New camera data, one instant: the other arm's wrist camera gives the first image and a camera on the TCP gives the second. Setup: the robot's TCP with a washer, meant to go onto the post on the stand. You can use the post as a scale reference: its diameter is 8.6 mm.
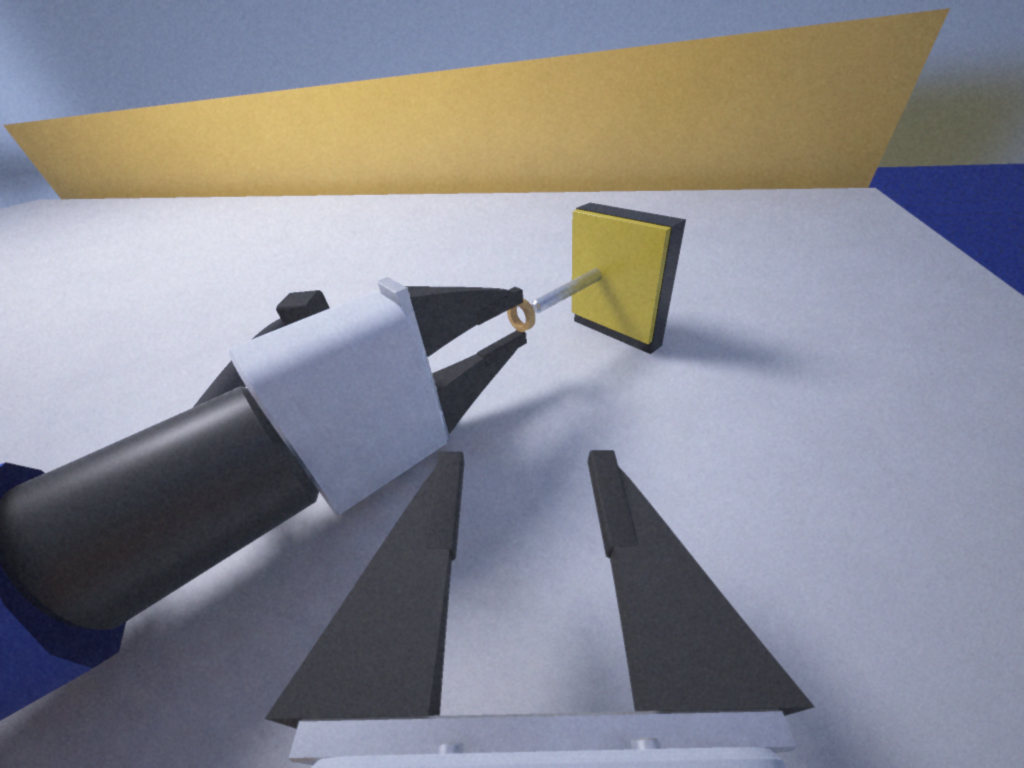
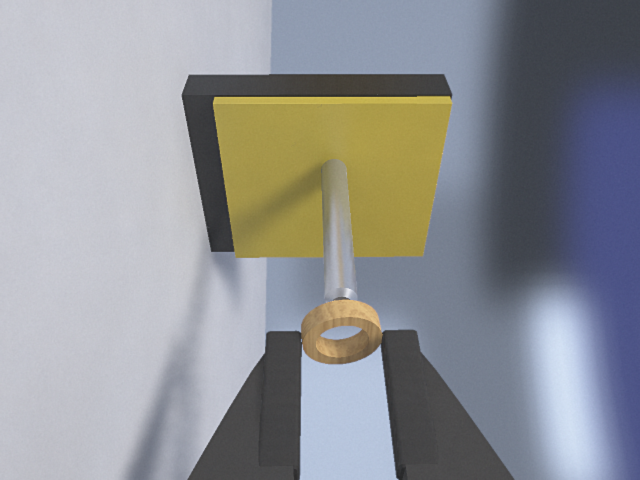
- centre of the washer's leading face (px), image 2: [339, 324]
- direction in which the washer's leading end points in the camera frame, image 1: [0.74, -0.42, 0.53]
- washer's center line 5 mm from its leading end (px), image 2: [342, 340]
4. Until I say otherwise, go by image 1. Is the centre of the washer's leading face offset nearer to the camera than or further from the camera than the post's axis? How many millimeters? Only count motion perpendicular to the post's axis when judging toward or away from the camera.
1 mm further
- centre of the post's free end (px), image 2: [341, 303]
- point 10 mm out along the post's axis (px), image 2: [343, 334]
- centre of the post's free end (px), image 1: [534, 308]
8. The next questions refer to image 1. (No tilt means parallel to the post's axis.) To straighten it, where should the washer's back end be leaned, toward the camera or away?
It should be leaned away from the camera.
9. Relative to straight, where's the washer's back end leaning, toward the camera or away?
It's leaning toward the camera.
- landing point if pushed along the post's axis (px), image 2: [338, 301]
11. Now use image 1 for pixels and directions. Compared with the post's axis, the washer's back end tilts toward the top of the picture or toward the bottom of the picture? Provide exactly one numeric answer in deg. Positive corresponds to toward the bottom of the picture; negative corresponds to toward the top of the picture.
-3
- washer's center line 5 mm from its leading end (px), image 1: [518, 316]
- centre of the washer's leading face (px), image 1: [524, 313]
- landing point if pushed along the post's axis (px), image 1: [533, 308]
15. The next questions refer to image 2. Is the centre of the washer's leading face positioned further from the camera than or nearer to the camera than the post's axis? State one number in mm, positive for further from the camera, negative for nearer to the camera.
-1
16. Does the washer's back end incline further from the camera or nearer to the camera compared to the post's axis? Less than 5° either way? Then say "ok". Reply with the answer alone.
ok
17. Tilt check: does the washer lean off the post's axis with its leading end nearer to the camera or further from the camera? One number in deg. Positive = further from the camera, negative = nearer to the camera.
-1
